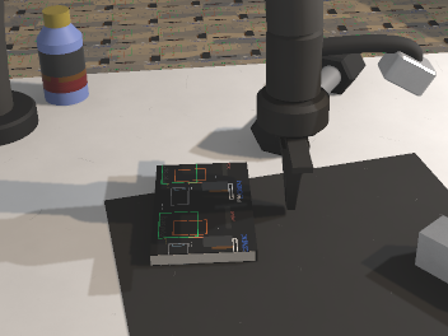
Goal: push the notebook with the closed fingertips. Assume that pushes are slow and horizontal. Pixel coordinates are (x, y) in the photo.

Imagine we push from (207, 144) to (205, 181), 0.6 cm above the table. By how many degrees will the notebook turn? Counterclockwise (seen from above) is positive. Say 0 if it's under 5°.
0
